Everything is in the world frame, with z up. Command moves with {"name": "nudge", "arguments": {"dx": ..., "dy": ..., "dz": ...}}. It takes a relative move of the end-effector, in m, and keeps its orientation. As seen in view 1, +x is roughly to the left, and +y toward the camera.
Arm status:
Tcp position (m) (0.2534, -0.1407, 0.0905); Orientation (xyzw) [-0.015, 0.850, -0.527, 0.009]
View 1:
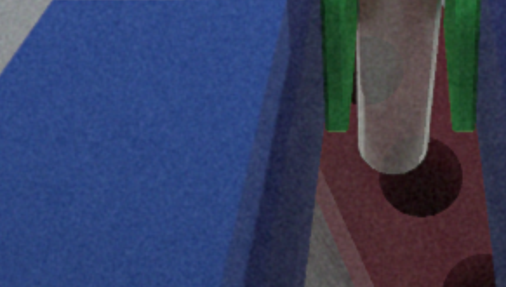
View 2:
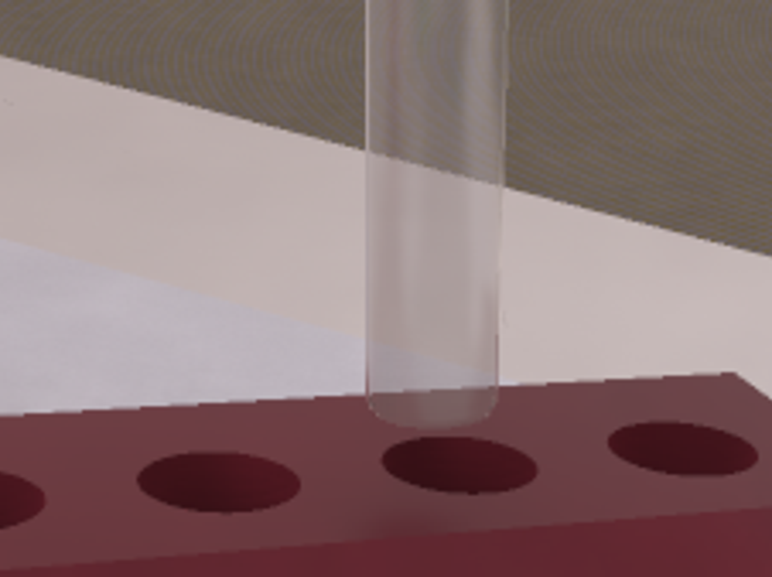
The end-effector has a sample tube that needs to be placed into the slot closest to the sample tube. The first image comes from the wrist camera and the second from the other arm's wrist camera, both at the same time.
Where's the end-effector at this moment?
(0.2534, -0.1407, 0.0905)

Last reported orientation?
[-0.015, 0.850, -0.527, 0.009]
